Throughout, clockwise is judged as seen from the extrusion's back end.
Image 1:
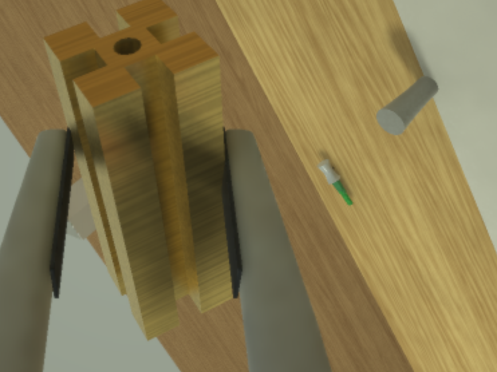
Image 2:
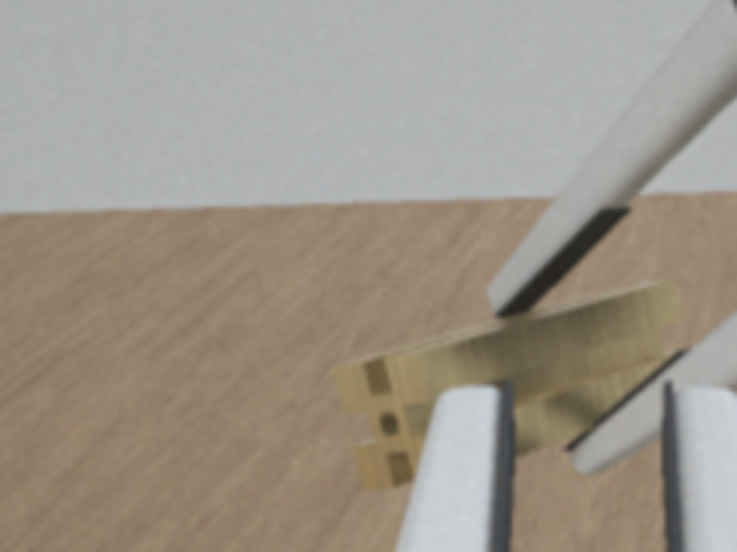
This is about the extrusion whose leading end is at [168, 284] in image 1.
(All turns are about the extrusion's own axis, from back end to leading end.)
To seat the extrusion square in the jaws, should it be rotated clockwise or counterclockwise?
Clockwise
